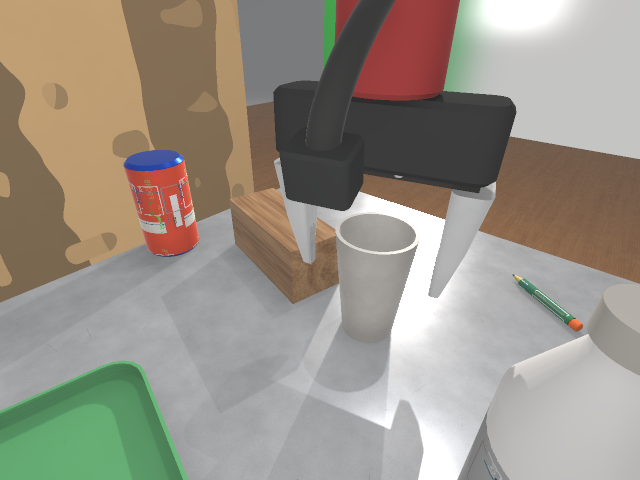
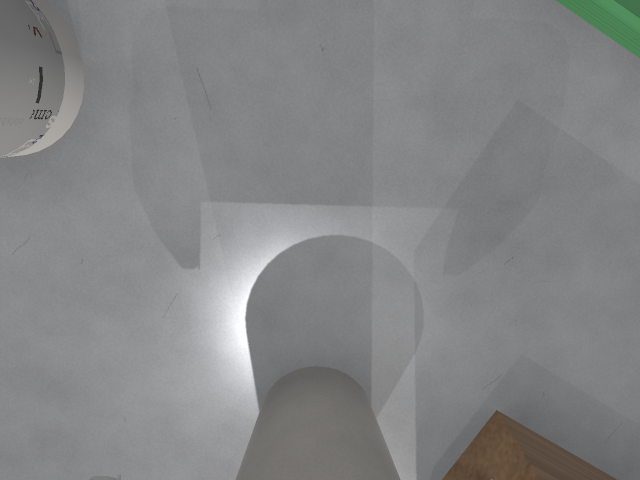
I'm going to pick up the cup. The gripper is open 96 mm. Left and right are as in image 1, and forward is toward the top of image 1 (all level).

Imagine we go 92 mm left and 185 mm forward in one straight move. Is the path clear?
No.
